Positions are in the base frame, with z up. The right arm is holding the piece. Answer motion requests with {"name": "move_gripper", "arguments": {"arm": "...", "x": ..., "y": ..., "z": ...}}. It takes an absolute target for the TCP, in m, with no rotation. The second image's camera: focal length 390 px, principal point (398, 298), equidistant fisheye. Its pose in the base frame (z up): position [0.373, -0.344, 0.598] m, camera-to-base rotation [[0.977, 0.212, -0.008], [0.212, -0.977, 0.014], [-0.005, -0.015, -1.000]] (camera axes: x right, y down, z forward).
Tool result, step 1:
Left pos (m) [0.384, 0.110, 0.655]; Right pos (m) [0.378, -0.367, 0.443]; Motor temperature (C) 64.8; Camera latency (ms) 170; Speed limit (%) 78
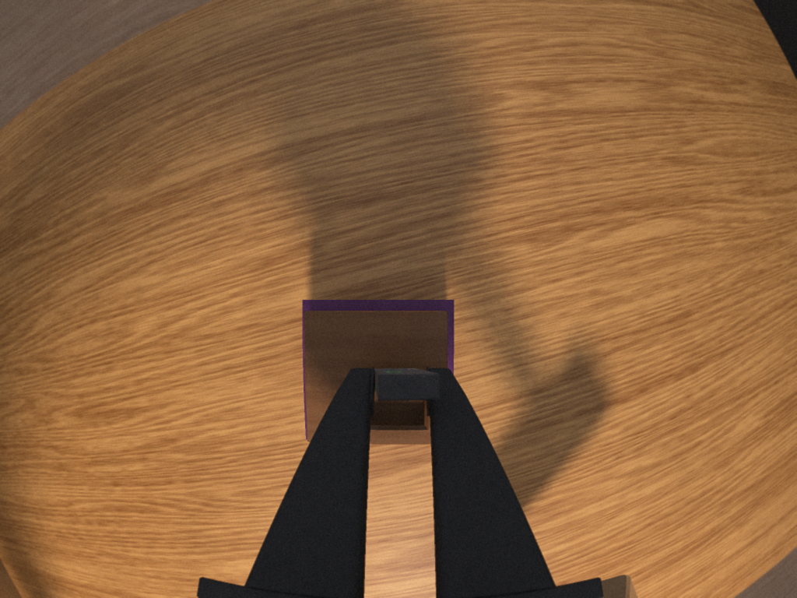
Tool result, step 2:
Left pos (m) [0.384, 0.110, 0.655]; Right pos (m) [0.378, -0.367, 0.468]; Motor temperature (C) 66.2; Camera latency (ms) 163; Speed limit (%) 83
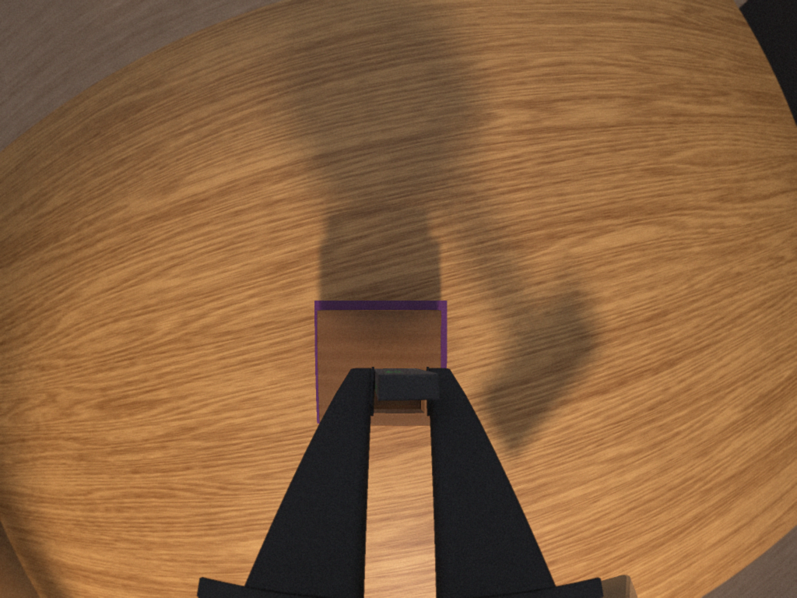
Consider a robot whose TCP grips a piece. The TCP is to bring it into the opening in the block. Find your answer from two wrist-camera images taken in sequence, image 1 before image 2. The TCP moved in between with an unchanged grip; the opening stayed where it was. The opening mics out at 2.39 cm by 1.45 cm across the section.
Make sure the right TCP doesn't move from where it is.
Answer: {"name": "move_gripper", "arguments": {"arm": "right", "x": 0.378, "y": -0.367, "z": 0.468}}
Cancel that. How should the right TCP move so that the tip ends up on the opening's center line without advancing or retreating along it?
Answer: {"name": "move_gripper", "arguments": {"arm": "right", "x": 0.381, "y": -0.381, "z": 0.468}}
